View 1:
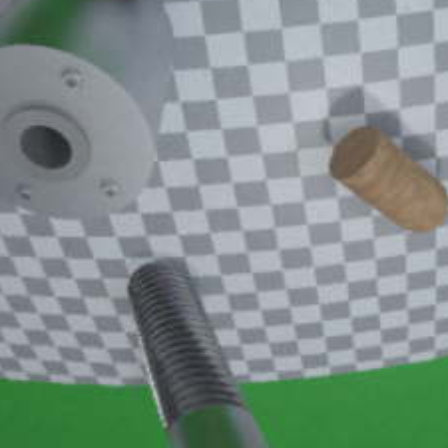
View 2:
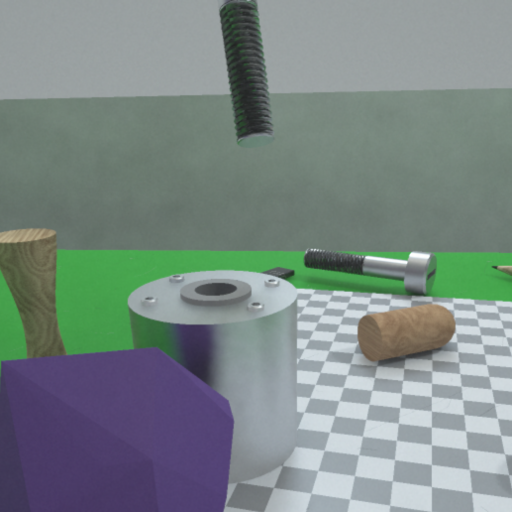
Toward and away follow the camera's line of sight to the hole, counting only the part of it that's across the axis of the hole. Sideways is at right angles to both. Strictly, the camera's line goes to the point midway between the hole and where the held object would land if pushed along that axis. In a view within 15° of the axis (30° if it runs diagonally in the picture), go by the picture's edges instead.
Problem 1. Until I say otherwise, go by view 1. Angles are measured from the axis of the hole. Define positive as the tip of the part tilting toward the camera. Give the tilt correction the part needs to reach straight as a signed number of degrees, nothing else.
18.2
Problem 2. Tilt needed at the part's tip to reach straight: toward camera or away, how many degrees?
Toward, 18.2°
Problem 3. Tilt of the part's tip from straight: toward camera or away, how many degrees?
Away, 18.2°
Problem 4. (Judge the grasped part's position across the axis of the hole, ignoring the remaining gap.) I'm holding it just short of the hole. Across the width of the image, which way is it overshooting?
To the right.
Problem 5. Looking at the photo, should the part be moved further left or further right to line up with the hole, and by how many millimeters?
Further left, 37.8 mm
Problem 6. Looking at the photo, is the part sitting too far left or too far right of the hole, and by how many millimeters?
Too far right, 37.8 mm
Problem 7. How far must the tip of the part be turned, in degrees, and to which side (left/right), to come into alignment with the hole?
10.5 degrees, right
